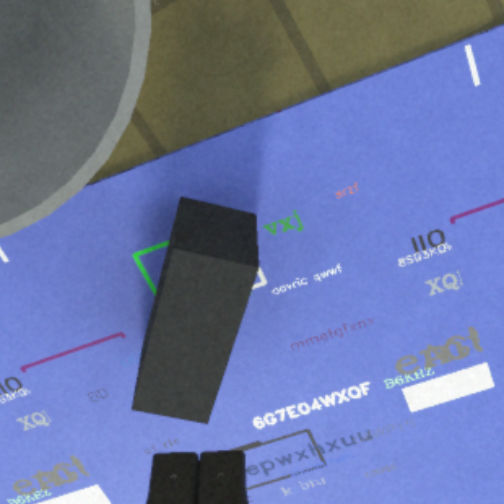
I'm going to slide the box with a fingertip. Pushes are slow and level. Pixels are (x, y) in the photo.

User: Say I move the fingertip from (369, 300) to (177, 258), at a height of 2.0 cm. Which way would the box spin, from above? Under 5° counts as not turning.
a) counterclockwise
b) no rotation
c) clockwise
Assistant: a
